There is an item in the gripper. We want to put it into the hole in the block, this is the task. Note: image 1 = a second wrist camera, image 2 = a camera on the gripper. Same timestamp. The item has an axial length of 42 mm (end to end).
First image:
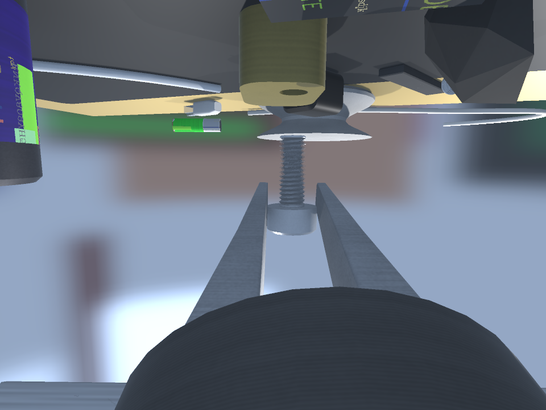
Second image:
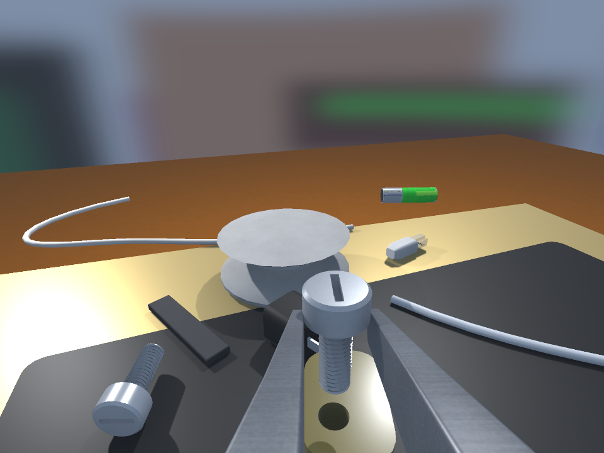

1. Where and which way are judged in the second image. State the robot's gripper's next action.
It's lined up and straight, so guide it straight in.
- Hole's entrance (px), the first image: (293,92)
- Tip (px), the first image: (292,136)
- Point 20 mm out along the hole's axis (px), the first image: (292,139)
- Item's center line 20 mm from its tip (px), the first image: (292,181)
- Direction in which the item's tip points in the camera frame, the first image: [0.01, -0.99, -0.14]
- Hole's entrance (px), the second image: (333,415)
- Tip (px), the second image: (334,382)
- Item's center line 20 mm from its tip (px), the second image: (335,340)
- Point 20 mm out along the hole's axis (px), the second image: (334,379)
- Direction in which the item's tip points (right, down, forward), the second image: [0.02, 0.91, 0.41]
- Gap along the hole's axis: 18 mm
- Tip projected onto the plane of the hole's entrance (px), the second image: (333,415)
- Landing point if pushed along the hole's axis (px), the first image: (293,92)
